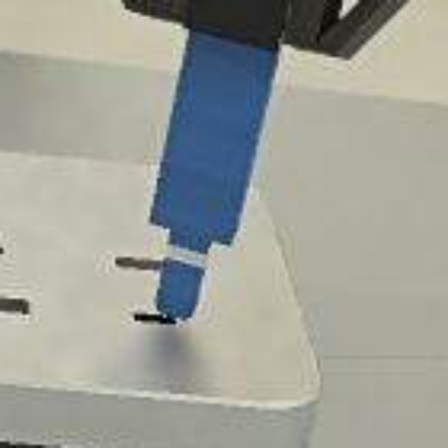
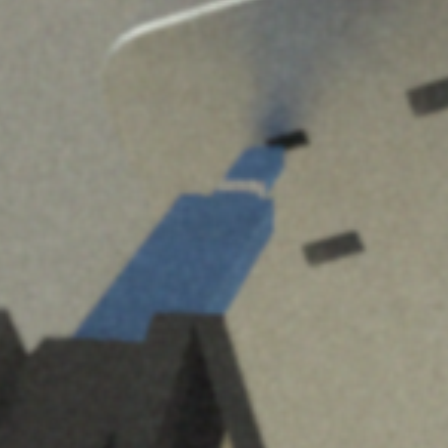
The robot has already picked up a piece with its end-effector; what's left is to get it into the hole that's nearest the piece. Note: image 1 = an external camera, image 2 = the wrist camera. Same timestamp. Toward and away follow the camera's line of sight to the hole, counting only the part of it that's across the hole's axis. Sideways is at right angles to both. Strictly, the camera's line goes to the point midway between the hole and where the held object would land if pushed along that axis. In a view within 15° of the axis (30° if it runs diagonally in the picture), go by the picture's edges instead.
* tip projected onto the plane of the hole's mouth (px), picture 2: (269, 147)
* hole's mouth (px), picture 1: (154, 318)
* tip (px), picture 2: (267, 152)
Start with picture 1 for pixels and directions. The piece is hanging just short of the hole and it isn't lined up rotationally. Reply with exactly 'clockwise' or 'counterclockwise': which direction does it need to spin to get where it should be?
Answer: counterclockwise
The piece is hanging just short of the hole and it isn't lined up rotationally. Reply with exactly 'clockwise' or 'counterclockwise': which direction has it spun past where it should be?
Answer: clockwise
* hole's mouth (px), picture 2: (287, 142)
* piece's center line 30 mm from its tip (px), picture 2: (114, 379)
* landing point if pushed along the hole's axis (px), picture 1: (172, 320)
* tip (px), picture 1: (173, 313)
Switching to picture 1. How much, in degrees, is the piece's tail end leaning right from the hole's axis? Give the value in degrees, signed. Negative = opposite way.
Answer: 1
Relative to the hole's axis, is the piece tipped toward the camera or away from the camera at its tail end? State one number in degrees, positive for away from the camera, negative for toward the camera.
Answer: -10
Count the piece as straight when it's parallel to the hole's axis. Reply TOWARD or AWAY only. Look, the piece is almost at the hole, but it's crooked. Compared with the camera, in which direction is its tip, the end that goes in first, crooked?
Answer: AWAY
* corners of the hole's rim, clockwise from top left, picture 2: (263, 140), (304, 127), (311, 144), (270, 156)
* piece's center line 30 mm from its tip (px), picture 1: (236, 33)
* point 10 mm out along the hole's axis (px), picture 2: (255, 220)
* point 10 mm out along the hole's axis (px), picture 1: (172, 221)
